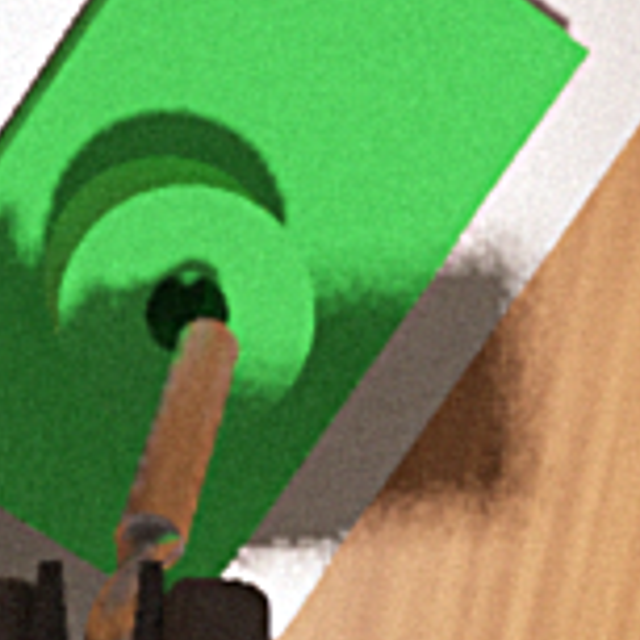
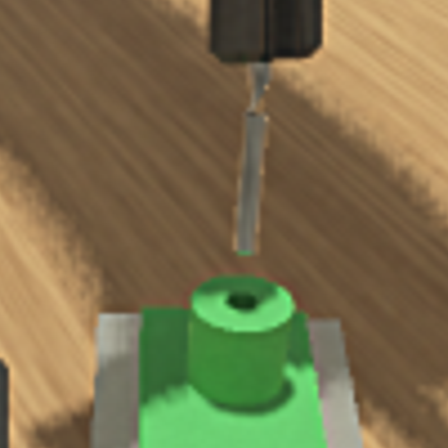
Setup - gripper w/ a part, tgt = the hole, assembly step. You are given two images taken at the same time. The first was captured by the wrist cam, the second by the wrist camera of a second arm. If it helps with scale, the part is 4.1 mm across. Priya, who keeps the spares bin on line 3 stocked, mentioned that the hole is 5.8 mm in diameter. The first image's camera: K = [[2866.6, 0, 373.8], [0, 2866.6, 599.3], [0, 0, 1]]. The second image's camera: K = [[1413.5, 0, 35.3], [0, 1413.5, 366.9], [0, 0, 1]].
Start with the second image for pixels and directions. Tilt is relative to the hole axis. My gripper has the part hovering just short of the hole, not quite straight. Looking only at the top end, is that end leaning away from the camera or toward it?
Away from the camera.
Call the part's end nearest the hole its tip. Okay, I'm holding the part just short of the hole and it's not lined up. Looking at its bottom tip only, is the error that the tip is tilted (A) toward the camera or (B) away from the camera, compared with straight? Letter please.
A
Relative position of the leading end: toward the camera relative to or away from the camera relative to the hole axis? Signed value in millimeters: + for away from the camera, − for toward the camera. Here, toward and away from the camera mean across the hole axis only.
-0.1
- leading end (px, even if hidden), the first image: (209, 343)
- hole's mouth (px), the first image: (187, 314)
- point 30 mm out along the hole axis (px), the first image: (245, 405)
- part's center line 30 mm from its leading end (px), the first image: (128, 611)
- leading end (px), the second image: (244, 253)
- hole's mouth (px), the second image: (241, 302)
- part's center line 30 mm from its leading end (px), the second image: (259, 72)
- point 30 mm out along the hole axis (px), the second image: (257, 147)
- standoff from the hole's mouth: 10.0 mm
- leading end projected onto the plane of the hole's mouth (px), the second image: (239, 302)
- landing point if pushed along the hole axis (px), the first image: (192, 316)
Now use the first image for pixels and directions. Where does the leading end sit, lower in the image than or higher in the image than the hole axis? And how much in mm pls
lower, 0.2 mm
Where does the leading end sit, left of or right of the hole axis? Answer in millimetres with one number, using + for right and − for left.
0.3
